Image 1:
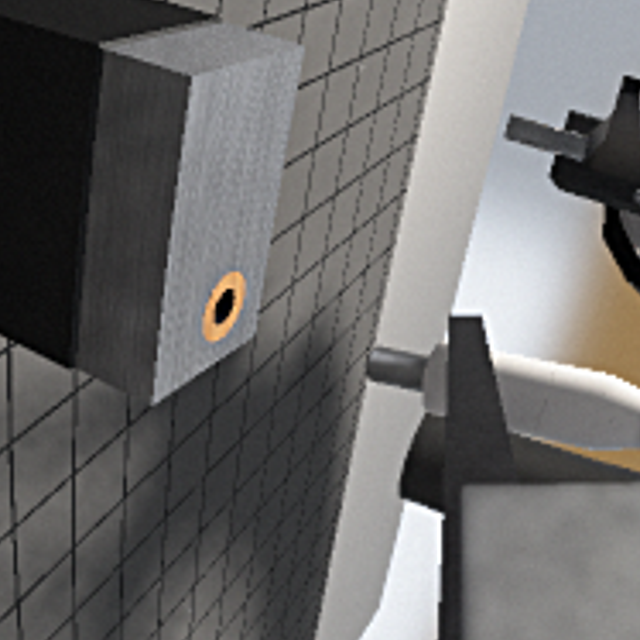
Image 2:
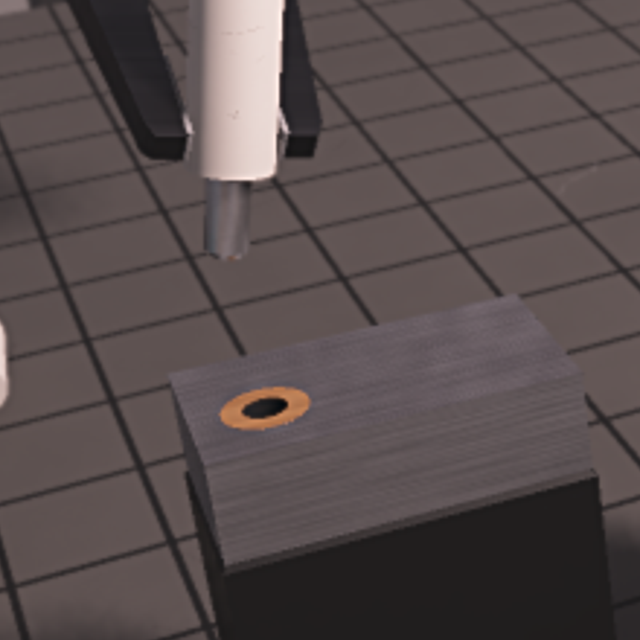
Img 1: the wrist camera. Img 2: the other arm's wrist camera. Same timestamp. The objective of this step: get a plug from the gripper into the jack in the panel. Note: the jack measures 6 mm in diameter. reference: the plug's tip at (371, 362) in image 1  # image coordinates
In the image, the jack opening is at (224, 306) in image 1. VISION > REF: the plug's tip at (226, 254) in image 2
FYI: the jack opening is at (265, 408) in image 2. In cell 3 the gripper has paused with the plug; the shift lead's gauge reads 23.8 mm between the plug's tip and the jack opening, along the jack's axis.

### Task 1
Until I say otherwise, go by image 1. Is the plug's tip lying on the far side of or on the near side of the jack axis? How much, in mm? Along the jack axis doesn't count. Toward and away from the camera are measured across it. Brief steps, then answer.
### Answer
Image 1: tip at (371, 362), jack at (224, 306)
Image 2: tip at (226, 254), jack at (265, 408)
Let g be the gap along the axis, d the offset away from image 1's camera, and s the offset downward in image 1
s ≈ -0.9 mm
In image 1 it looks 23.5 mm out along the axis: 0.9 g + 0.44 d = 23.5
In image 2 it looks 19.3 mm out along the axis: 0.9 g - 0.4 d + 0.18 s = 19.3
Solving: g = 23.8 mm, d = 4.8 mm
Answer: 4.8 mm to the far side

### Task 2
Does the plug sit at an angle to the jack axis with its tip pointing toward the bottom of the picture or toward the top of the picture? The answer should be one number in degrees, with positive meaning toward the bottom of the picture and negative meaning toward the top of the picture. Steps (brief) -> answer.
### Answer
Tip at (371, 362)
30 mm back along its center line: (560, 403)
If it were straight, that would be at (554, 440)
The difference has a component of 35.3 px toward the top of the picture
At about 7.06 px/mm, that's 35.3 / 7.06 = 5.0 mm
Its tail end leans asin(5.0 / 30) = 10° that way, so its tip points toward the bottom of the picture
Answer: 10

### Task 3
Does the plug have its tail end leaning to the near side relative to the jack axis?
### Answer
Yes
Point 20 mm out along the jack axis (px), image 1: (336, 354)
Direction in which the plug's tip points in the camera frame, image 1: [-0.91, -0.20, 0.38]
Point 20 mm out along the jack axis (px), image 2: (238, 267)
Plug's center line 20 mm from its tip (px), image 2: (232, 95)
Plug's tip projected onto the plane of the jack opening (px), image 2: (258, 426)
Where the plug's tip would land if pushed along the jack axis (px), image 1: (238, 306)

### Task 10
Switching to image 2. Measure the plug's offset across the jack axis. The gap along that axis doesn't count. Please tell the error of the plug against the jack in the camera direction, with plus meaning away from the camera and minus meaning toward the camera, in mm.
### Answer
-4.8 mm

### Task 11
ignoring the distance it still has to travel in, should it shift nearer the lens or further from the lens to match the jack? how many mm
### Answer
further from the lens, 4.8 mm
